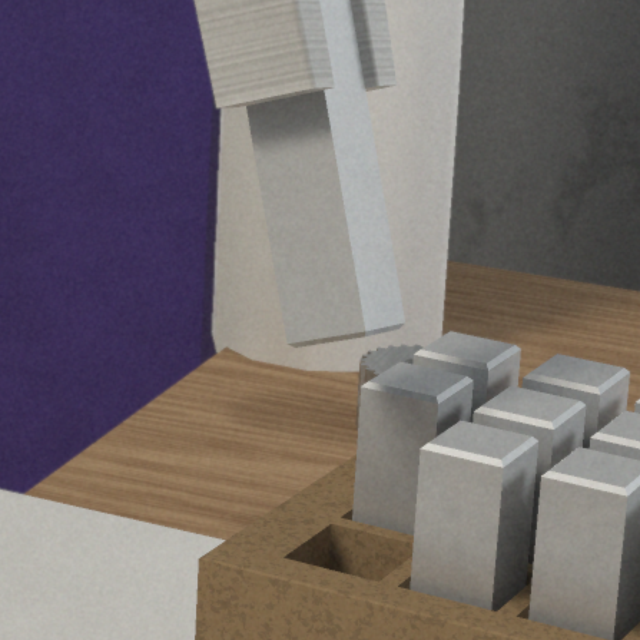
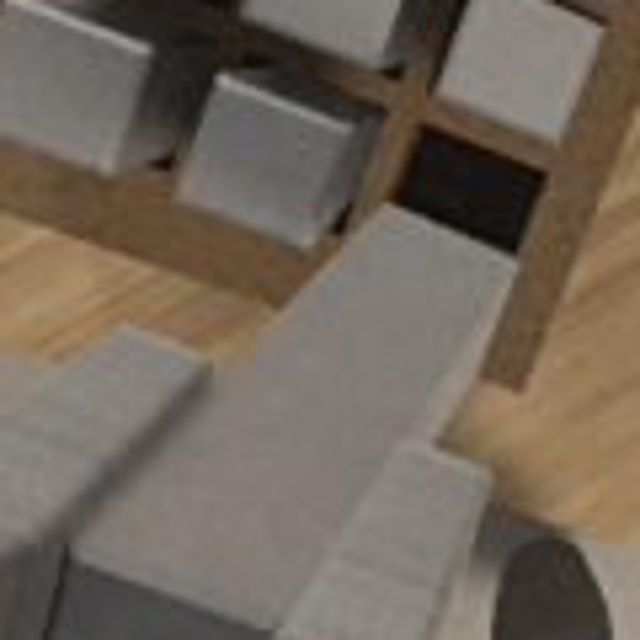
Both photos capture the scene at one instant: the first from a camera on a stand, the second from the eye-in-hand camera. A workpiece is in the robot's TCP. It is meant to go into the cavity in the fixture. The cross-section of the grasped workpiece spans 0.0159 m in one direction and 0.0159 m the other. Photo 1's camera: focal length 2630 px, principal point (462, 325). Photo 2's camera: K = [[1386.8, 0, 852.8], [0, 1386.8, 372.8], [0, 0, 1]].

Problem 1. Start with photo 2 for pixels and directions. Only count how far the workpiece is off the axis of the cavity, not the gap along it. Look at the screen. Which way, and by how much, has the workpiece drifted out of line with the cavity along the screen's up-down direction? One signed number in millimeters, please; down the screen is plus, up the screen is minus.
+4 mm
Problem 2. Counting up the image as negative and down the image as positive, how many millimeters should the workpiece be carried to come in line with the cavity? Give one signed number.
-4 mm
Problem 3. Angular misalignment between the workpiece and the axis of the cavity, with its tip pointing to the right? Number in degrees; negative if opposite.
16
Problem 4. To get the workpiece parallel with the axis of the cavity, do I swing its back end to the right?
yes
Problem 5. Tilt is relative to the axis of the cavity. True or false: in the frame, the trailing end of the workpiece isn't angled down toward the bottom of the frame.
False
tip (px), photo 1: (347, 338)
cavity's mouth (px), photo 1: (354, 552)
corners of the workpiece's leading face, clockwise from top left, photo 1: (295, 347), (331, 339), (399, 329), (364, 337)
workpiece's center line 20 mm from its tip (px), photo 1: (328, 227)
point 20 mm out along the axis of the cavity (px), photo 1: (361, 449)
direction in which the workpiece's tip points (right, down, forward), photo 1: [0.17, 0.99, 0.03]
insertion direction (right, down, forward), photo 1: [-0.07, 0.95, 0.31]
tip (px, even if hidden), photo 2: (435, 286)
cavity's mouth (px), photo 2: (459, 209)
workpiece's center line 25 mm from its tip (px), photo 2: (356, 390)
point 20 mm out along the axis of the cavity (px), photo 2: (454, 228)
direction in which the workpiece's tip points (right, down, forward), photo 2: [0.04, -0.47, 0.88]
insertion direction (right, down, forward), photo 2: [-0.24, -0.24, 0.94]
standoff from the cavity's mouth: 40 mm
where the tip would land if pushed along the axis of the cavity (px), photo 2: (448, 236)
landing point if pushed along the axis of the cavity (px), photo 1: (334, 546)
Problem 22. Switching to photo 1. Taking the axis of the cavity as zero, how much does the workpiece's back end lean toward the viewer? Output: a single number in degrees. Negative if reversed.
-17
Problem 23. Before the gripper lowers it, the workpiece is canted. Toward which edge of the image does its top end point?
Left
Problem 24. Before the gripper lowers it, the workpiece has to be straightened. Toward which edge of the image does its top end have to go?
Right
